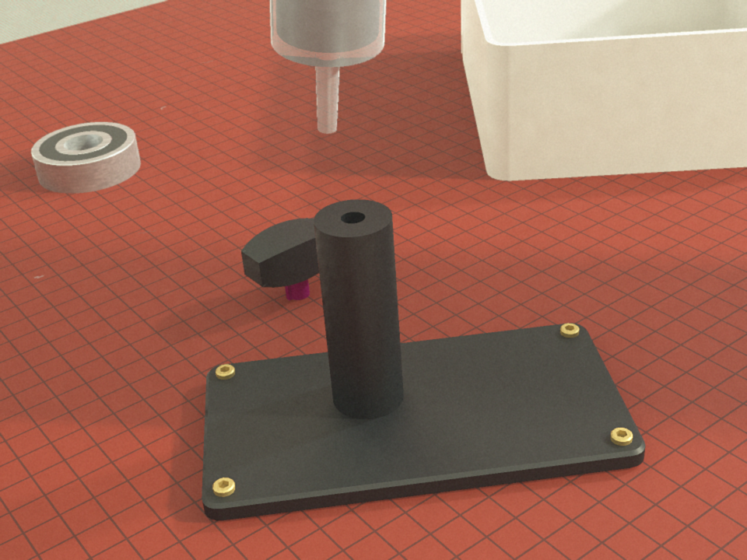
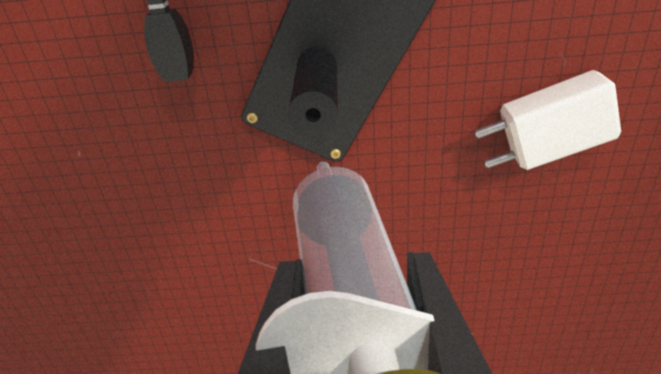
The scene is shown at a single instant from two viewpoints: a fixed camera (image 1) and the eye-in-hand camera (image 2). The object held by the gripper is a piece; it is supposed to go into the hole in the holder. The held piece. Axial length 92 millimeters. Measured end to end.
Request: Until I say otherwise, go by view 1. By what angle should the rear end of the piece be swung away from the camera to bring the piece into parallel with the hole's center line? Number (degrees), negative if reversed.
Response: 7
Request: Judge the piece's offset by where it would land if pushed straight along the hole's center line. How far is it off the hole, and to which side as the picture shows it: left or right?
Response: 4.0 mm to the left
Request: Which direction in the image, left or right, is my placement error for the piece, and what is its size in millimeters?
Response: Left, 4.0 mm
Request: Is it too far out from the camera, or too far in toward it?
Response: Too far in toward the camera, 6.8 mm.
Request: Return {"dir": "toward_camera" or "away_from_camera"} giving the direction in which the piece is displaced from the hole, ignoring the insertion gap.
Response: {"dir": "toward_camera"}
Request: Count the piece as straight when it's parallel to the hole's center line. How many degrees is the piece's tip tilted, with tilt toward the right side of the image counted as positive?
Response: -5°
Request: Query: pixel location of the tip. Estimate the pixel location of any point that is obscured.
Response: (327, 128)
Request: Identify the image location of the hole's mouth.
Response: (352, 217)
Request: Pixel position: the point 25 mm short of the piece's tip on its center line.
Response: (327, 21)
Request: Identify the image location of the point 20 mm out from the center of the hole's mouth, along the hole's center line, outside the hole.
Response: (346, 140)
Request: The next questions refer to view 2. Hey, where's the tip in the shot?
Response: (322, 167)
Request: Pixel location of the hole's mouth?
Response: (313, 115)
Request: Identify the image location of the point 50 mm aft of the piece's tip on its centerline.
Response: (348, 266)
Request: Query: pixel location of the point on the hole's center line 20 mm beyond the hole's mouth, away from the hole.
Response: (311, 140)
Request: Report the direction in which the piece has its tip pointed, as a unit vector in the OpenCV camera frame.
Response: [-0.14, -0.53, 0.84]
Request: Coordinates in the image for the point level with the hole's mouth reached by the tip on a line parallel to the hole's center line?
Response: (324, 131)
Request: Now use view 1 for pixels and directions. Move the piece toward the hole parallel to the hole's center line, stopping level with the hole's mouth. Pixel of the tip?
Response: (337, 233)
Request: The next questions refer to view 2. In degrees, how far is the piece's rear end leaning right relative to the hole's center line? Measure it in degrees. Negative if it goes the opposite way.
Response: 8
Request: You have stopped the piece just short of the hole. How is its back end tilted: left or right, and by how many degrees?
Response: Right, 8°
